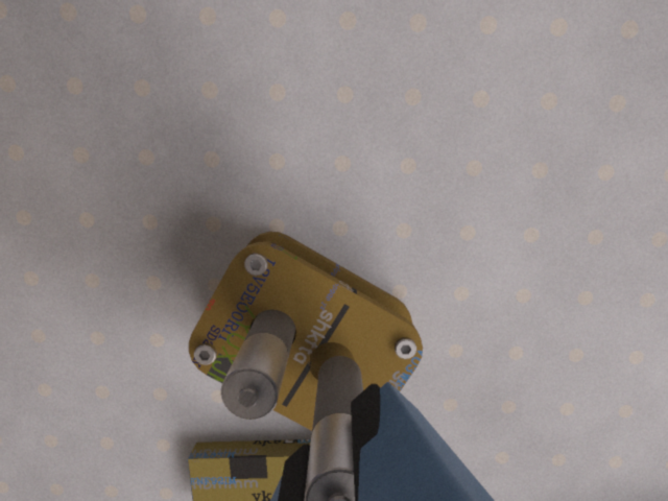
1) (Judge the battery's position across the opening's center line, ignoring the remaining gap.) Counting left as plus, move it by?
2 mm
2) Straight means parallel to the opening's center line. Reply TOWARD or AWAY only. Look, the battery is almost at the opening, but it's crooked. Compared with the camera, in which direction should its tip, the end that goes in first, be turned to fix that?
TOWARD
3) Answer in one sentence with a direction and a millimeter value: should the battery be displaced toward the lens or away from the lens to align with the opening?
It should be displaced 2 mm toward the lens.
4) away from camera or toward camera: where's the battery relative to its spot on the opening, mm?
away from camera, 2 mm
